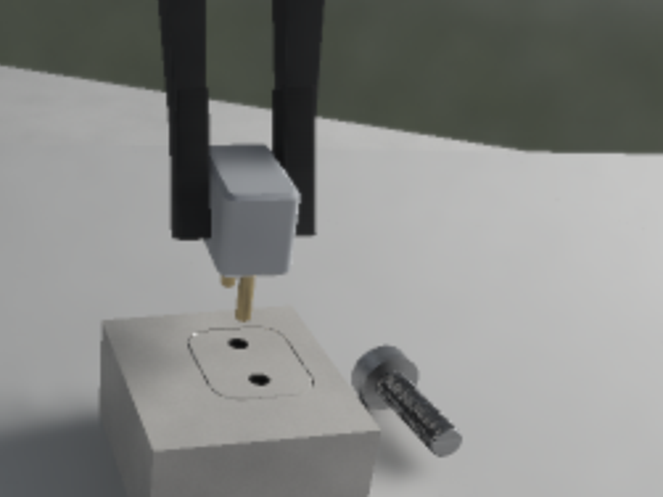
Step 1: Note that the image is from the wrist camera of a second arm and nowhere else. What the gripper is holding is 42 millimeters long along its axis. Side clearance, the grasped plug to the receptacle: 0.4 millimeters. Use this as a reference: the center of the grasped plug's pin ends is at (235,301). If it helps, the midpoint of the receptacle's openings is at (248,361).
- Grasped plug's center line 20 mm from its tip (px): (241,239)
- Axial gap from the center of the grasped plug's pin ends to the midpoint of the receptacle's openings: 11 mm
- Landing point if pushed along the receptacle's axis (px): (231,335)
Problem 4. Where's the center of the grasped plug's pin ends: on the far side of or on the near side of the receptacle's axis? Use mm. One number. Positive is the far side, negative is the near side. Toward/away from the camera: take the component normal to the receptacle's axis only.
13
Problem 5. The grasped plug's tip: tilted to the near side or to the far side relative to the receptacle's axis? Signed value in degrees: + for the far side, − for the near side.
2
